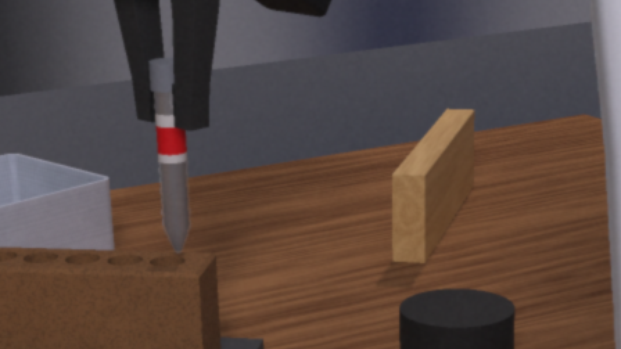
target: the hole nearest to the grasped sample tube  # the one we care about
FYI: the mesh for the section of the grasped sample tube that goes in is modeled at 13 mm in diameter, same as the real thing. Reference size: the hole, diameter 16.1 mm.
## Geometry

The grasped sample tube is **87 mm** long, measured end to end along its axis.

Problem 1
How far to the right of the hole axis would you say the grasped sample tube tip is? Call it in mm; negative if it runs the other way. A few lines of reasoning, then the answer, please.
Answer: Leading end at (178, 252), hole at (167, 261)
Gap along the axis ≈ 2.8 mm
Pushed straight in, it lands at (178, 258)
Its miss has a component of 11.7 px to the right
Scale that way ≈ 2.2 px/mm
Offset = 11.7 / 2.2 = 5.3 mm
Final answer: 5.3
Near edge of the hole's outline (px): (167, 266)
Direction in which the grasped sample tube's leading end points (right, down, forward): [0.03, 0.93, 0.35]
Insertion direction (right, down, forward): [0.03, 0.93, 0.35]
